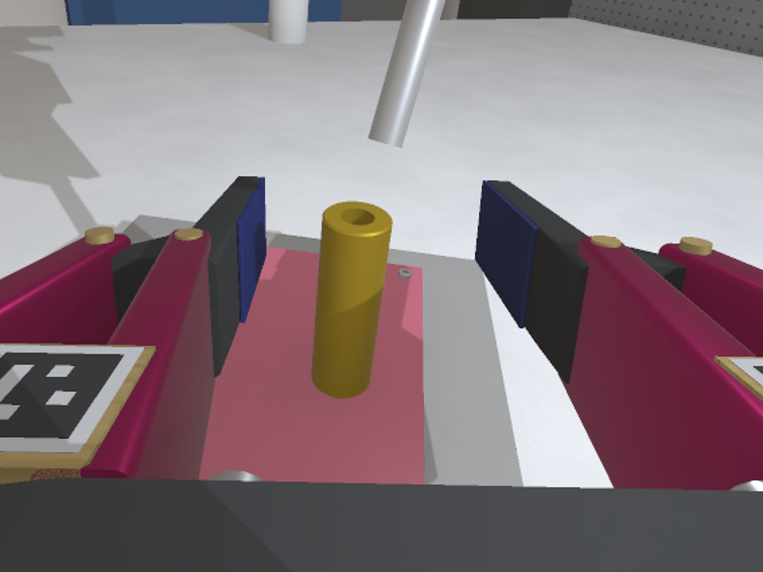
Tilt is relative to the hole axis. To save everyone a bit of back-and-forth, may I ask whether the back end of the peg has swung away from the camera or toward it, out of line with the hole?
Away
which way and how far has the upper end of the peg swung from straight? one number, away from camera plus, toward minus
+19°
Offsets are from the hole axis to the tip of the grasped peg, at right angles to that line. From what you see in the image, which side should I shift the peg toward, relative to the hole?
The left
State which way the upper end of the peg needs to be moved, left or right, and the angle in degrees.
Left, 10 degrees
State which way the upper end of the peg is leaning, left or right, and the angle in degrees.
Right, 10 degrees
